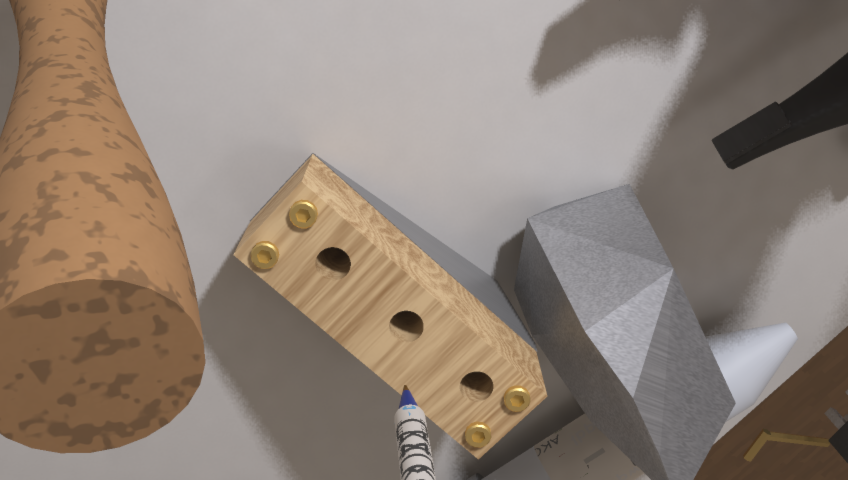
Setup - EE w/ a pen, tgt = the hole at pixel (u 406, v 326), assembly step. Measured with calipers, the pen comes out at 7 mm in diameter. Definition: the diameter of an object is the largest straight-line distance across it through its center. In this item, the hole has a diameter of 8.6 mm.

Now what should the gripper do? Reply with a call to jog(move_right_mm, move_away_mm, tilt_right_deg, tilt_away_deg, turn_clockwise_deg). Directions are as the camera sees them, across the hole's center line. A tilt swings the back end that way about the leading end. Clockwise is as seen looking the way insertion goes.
jog(-0.2, -10.6, -4, 0, 0)
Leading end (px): [405, 386]
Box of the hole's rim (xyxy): [389, 310, 423, 342]
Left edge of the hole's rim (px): [389, 326]
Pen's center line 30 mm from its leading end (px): [414, 451]
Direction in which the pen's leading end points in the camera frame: [-0.08, -0.33, 0.94]
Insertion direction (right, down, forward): [0.00, -0.33, 0.94]
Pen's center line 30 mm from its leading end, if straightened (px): [403, 451]
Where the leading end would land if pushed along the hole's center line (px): [405, 365]
